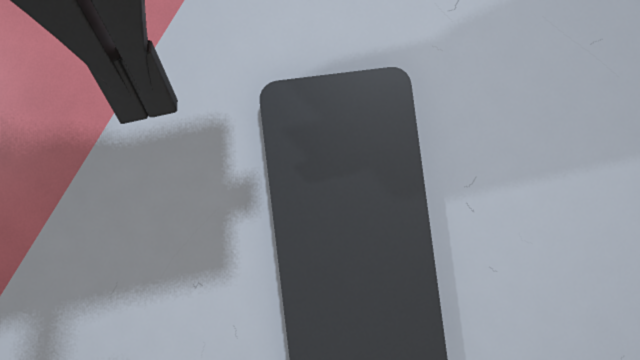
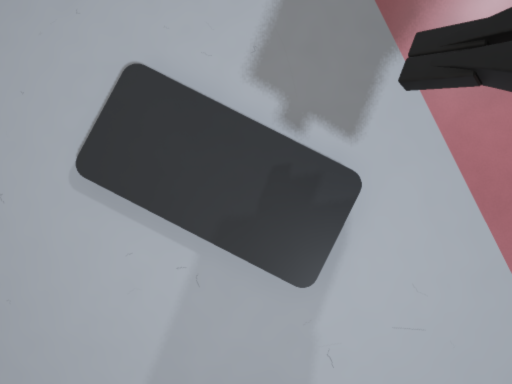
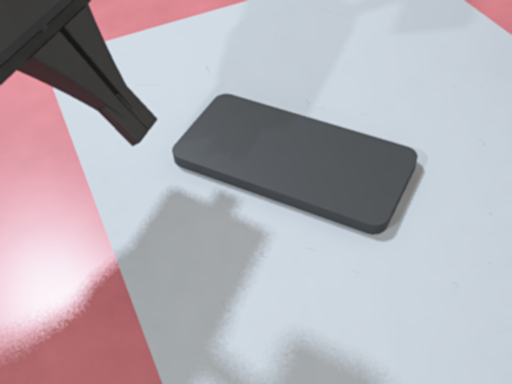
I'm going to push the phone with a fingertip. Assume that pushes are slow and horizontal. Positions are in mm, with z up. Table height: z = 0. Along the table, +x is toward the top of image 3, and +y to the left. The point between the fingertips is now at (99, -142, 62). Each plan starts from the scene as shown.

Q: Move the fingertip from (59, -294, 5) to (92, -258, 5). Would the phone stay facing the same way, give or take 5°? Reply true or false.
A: true

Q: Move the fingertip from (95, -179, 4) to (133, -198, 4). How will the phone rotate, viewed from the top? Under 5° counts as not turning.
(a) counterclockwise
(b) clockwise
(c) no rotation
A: b

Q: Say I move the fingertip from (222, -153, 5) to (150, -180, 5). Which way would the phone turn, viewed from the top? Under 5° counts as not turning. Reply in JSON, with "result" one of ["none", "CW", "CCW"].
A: {"result": "CCW"}

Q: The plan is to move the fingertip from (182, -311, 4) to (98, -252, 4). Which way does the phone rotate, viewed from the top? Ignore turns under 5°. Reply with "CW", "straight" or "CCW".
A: CW

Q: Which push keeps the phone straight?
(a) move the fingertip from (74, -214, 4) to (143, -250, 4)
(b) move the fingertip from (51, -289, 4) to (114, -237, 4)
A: (b)

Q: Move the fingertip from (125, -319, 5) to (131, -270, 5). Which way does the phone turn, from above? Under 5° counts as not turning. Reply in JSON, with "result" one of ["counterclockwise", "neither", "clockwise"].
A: {"result": "neither"}
